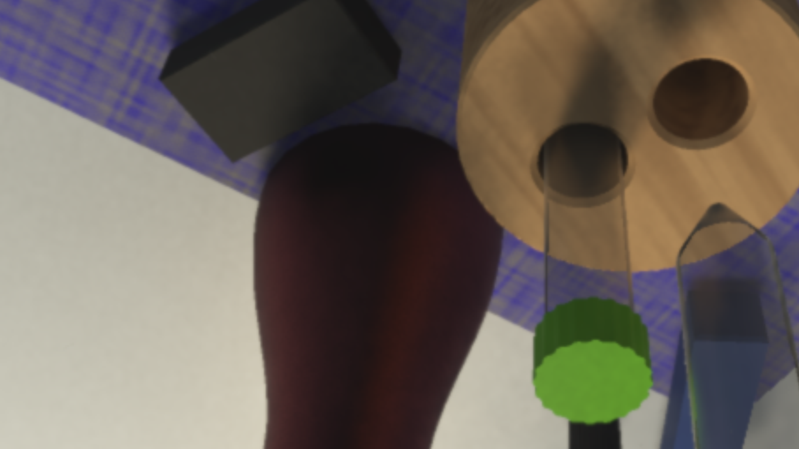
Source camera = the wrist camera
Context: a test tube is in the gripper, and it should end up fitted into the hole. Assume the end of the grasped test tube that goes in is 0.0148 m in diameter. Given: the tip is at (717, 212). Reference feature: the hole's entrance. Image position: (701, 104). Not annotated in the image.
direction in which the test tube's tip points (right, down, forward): [0.04, -0.64, 0.77]
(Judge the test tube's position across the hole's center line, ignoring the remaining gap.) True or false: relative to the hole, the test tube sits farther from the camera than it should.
False
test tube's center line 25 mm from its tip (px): (733, 312)
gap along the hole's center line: 35.6 mm
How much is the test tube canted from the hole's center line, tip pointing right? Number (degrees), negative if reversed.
1
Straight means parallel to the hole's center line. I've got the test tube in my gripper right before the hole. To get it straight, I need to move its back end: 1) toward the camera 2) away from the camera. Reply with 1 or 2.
2
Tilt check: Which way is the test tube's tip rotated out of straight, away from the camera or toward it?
The tip is rotated 4° away from the camera.
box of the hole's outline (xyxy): [653, 62, 749, 143]
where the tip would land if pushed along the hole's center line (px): (696, 89)
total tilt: 4°
